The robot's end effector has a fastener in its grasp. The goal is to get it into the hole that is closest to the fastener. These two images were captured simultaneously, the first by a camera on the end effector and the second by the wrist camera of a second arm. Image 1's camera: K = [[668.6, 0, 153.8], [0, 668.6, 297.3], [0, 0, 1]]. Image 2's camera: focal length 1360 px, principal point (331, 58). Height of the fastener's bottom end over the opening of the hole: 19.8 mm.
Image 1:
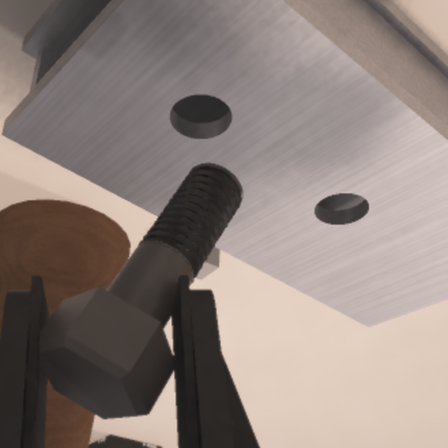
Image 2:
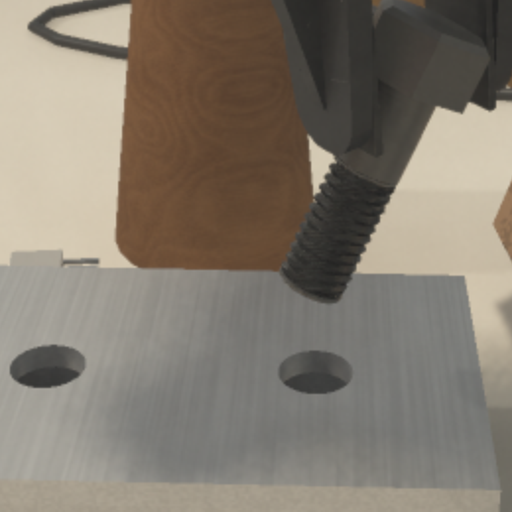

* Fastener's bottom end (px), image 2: (309, 286)
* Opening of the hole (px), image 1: (200, 117)
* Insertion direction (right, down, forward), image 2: [-0.02, 0.93, 0.36]
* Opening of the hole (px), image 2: (315, 371)
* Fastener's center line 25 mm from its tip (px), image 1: (158, 274)
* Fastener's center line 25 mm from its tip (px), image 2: (372, 157)

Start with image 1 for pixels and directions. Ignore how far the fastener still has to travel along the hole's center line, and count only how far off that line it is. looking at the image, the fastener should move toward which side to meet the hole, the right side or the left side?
the left side
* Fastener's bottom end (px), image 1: (216, 186)

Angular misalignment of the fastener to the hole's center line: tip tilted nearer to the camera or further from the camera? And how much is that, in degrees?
Further, 10 degrees

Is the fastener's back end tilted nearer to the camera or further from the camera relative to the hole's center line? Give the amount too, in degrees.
Nearer, 10 degrees
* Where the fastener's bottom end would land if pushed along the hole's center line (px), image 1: (218, 110)
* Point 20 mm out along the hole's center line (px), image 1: (197, 193)

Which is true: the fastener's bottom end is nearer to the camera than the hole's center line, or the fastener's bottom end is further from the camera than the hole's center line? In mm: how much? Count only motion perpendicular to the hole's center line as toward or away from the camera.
Nearer, 2.2 mm

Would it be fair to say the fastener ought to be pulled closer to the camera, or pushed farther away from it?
pushed

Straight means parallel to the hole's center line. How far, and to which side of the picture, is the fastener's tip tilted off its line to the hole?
23° to the right

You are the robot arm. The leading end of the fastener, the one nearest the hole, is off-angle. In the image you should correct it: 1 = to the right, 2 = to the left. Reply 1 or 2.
2
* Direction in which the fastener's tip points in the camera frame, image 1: [0.46, -0.71, 0.54]
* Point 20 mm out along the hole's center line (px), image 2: (317, 273)
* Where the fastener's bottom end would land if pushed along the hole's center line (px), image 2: (307, 385)

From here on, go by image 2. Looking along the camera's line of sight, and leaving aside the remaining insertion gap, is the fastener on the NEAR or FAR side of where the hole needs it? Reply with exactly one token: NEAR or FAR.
NEAR

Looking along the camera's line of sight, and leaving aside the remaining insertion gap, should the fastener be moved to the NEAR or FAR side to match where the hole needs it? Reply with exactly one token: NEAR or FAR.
FAR
